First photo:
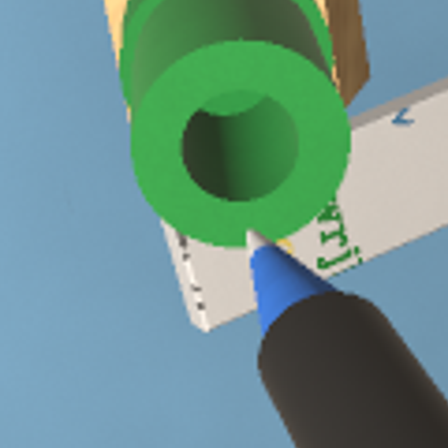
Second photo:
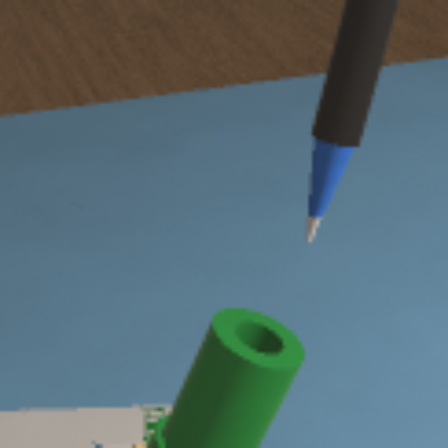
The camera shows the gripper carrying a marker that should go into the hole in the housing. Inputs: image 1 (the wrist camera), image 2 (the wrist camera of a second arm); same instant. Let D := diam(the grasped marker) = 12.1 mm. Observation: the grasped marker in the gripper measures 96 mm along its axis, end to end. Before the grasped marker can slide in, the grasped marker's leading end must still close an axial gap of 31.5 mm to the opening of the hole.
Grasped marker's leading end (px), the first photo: (251, 234)
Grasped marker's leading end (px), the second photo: (308, 240)
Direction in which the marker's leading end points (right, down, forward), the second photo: [-0.19, 0.90, 0.40]
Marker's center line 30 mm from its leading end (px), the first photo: (334, 367)
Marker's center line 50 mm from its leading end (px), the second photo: (359, 48)
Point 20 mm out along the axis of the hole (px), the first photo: (249, 201)
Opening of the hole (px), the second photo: (259, 337)
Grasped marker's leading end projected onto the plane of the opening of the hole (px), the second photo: (260, 339)
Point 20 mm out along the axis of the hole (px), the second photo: (288, 276)
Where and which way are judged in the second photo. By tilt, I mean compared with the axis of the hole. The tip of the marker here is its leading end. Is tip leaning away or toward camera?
toward
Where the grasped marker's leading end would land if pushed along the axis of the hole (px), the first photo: (236, 143)
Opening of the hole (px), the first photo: (239, 146)
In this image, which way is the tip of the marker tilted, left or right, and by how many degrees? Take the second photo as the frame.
Right, 10.1 degrees
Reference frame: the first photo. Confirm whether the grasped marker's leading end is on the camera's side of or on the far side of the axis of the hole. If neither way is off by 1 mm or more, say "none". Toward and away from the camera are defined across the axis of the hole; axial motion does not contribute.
none
